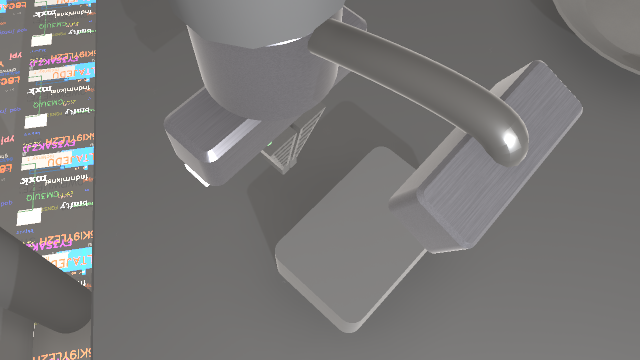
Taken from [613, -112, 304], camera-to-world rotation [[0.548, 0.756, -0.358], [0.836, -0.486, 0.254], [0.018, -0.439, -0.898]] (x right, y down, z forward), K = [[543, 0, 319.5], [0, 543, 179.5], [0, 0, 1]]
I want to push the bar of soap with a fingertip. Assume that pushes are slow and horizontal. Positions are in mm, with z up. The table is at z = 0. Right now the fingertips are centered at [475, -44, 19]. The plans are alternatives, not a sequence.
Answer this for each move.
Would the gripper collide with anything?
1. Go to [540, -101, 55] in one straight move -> No
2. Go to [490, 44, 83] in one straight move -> No
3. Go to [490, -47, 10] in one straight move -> No
